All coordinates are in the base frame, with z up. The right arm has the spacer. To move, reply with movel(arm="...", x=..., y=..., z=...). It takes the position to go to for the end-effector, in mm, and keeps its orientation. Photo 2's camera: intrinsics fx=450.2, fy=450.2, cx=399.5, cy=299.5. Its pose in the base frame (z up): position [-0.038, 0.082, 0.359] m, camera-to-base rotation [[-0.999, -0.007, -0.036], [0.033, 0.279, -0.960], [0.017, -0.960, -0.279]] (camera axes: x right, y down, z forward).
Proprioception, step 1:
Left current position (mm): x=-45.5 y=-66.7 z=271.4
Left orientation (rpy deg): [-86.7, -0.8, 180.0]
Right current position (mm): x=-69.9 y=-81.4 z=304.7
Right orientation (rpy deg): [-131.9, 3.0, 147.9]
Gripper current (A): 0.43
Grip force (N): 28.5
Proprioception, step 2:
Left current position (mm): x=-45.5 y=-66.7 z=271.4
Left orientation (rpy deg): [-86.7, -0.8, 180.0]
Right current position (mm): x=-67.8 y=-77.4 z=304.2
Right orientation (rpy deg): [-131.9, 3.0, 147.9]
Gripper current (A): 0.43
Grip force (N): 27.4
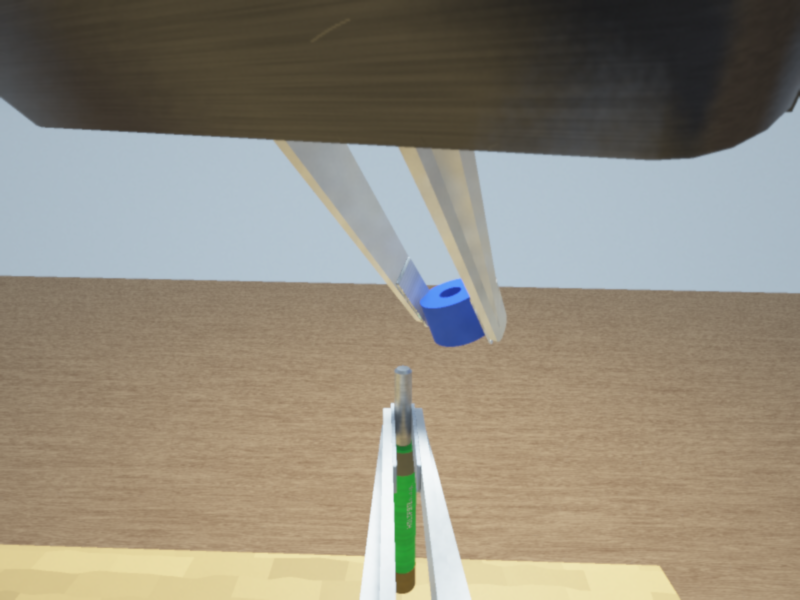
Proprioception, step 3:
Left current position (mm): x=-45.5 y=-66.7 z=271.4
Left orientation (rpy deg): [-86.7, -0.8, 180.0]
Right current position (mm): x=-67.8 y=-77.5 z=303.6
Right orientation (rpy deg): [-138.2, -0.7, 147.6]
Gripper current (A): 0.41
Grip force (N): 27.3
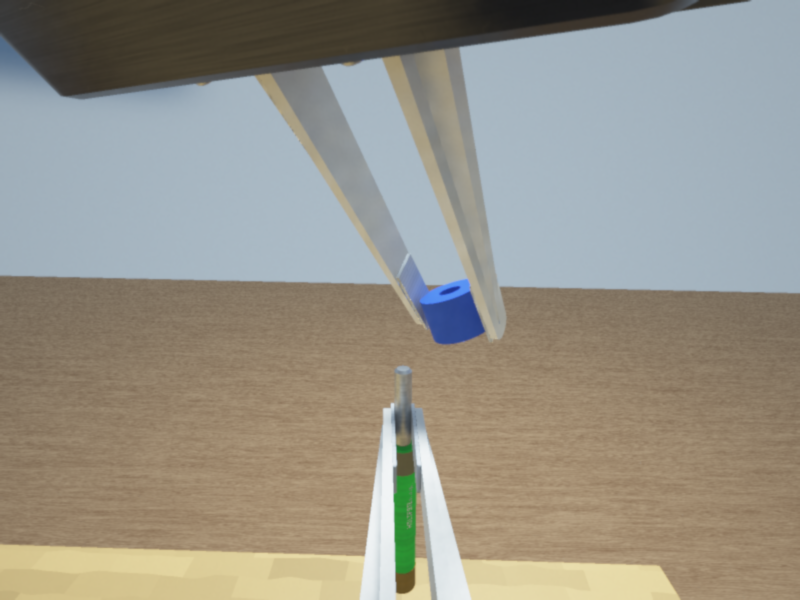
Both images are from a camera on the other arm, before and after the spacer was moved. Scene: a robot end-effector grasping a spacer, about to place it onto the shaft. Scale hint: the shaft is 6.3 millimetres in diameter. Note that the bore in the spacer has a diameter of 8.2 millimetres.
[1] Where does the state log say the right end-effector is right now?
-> x=-67.8 y=-77.5 z=303.6
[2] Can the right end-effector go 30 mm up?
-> movel(arm="right", x=-67.8, y=-77.5, z=333.6)
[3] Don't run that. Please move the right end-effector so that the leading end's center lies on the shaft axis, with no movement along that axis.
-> movel(arm="right", x=-45.4, y=-67.8, z=303.3)
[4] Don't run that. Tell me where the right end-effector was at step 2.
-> x=-67.8 y=-77.4 z=304.2
